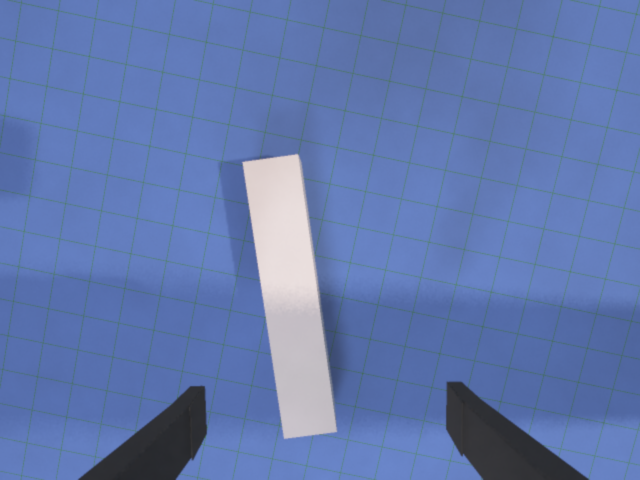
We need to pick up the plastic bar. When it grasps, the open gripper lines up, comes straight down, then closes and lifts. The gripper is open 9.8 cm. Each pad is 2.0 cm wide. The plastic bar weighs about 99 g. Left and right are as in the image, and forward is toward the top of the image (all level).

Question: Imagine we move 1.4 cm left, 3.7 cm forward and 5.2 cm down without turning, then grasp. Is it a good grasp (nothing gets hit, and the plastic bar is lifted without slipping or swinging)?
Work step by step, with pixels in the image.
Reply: Open fingertips: [206, 293] and [389, 290]
Their height above the table: 1.2 cm
Way in: clear.
The fingers overlap it by 1.7 cm from their tips.
Width at the pads: 2.8 cm
Once gripped, the pads press on it head-on.
Weight: about 99 g
Center of mass: [293, 293], 0.1 cm horizontally from the middle of where it's gripped
The pads can hold that.
Answer: Yes

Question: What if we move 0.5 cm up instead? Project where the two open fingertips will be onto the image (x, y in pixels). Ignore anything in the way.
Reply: [202, 415] and [450, 411]

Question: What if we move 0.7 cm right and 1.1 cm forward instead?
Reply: [223, 383] and [464, 378]

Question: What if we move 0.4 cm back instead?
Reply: [205, 419] and [444, 416]
